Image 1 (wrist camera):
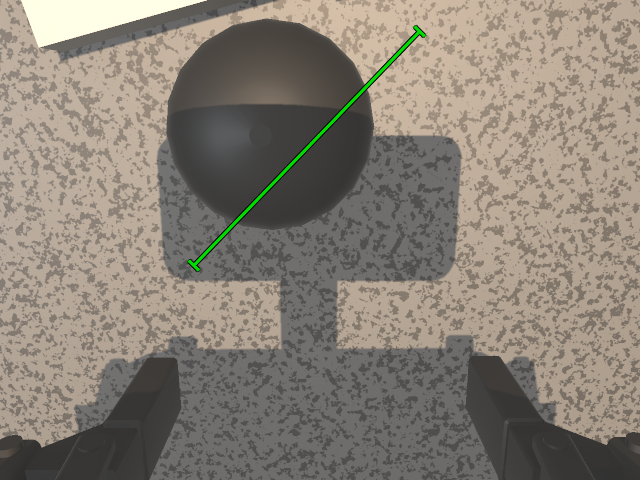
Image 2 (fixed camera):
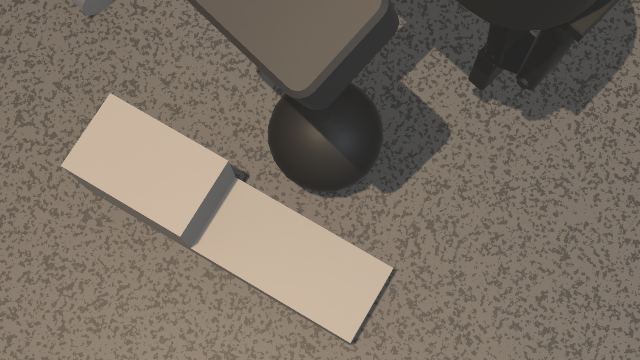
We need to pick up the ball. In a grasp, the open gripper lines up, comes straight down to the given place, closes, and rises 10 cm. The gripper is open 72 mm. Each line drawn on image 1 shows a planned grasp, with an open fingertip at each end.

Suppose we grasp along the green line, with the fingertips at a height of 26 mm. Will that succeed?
Yes
